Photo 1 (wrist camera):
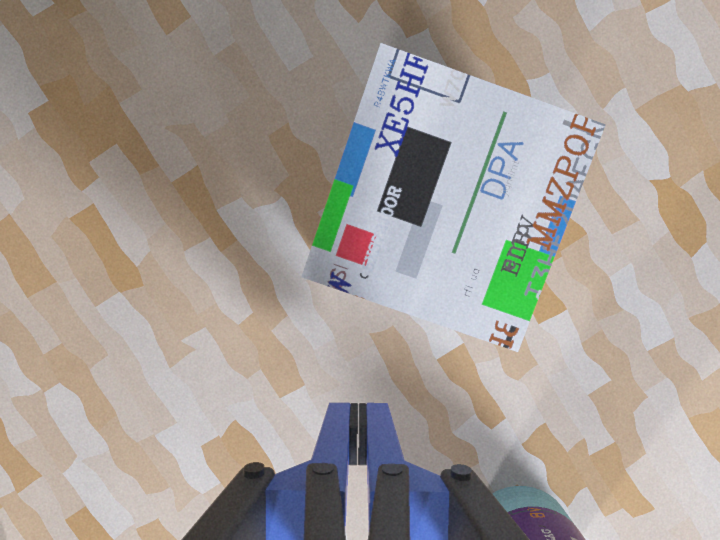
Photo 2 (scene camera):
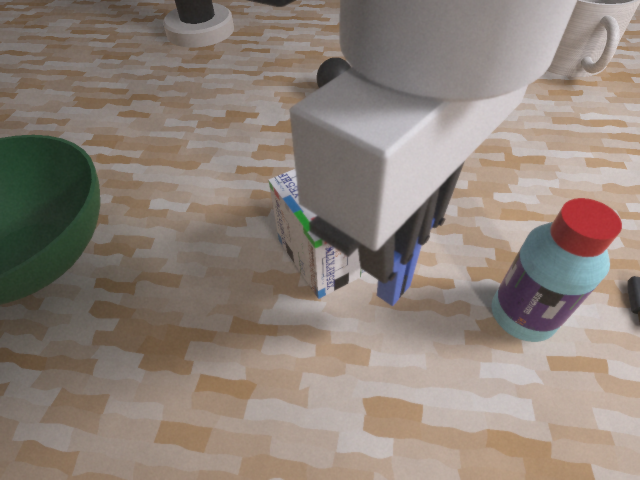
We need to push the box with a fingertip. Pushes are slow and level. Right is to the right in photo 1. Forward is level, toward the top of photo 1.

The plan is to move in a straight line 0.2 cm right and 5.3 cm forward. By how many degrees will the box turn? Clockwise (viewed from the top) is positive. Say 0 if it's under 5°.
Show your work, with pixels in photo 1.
The push goes from (358, 420) to (365, 253).
In photo 1, it goes mostly up.
The center of mass is at (432, 206). Projected to the push's height, it's at (437, 205).
The push's line passes left of the center of mass.
Pushing up, left of the center of mass, turns it clockwise.
Answer: 11

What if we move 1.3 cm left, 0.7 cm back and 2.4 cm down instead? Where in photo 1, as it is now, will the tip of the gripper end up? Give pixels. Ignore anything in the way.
(322, 413)

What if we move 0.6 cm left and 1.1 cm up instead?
(339, 435)
